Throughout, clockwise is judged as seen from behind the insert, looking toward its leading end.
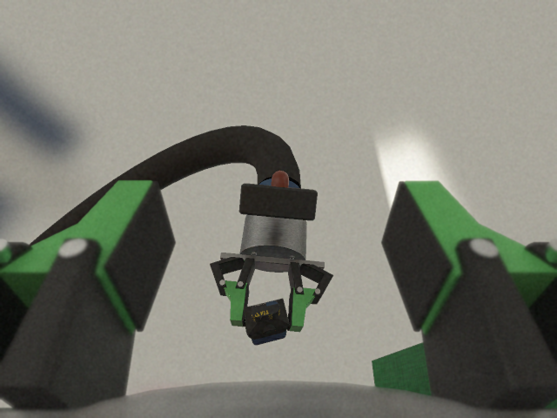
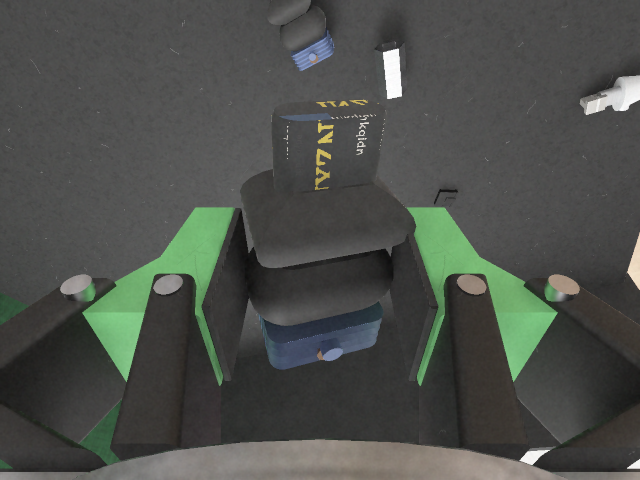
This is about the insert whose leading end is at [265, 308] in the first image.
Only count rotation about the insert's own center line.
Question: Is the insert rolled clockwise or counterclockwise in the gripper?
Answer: Clockwise
